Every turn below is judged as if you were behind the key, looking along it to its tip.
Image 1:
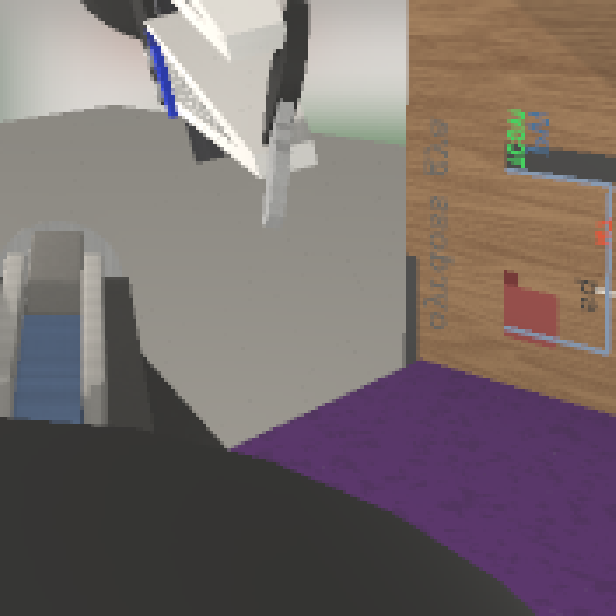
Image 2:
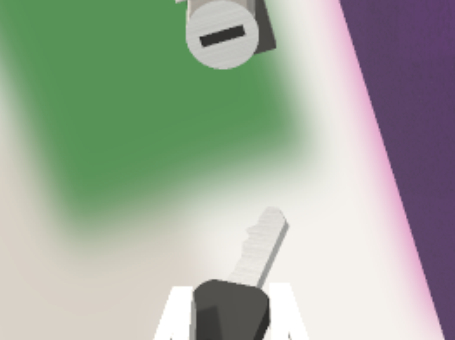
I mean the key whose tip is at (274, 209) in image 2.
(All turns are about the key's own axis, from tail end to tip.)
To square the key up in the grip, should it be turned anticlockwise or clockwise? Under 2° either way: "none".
clockwise
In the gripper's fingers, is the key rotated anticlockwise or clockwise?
anticlockwise
